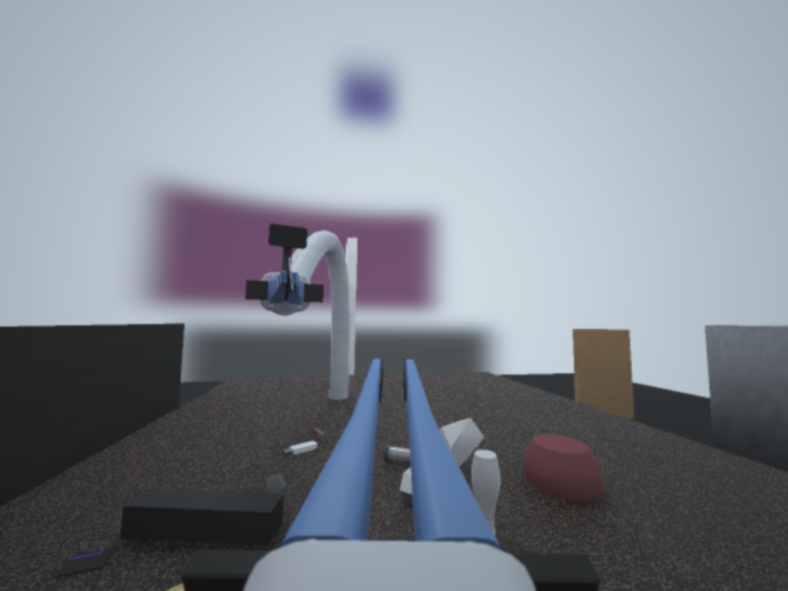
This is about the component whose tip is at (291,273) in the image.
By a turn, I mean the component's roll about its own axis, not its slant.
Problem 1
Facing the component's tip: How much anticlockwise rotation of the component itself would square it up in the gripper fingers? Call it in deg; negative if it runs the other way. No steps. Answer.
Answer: -7
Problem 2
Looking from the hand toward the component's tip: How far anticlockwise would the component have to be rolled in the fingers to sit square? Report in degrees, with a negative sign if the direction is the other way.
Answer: +7
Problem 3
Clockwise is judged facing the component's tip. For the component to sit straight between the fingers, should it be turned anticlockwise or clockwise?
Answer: Clockwise
